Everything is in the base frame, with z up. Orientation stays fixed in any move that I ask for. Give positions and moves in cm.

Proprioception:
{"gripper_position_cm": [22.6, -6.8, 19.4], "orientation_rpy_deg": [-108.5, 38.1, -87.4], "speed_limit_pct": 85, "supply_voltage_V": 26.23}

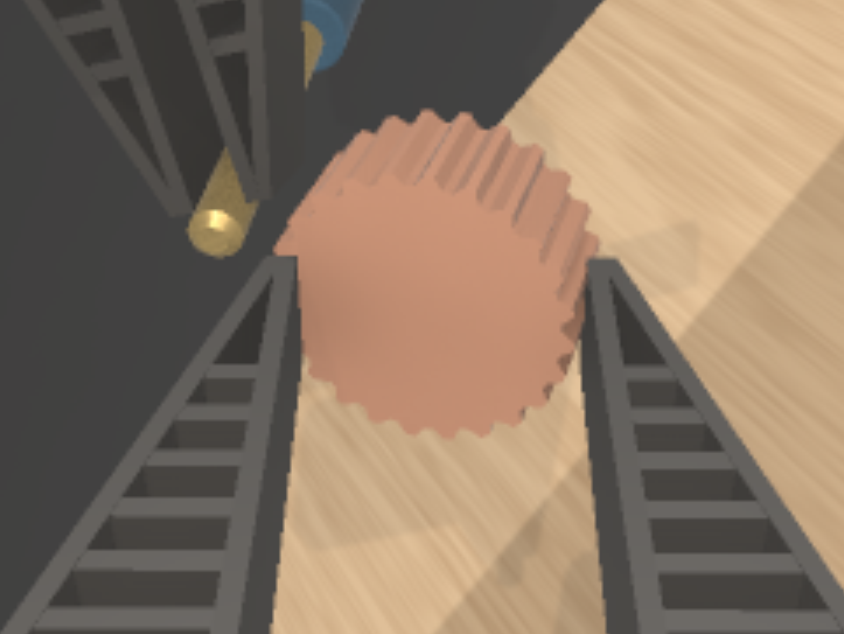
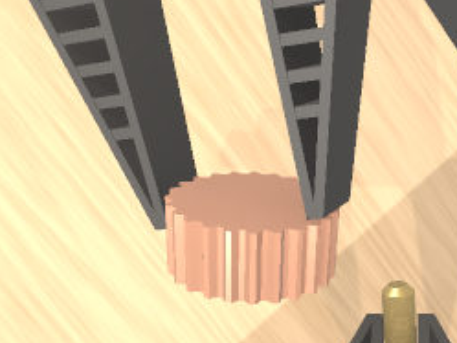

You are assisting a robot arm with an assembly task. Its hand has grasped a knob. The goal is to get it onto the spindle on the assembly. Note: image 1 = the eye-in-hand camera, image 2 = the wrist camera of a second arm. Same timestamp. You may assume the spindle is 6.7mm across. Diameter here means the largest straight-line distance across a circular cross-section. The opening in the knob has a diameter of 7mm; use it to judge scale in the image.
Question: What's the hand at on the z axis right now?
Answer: 19.4
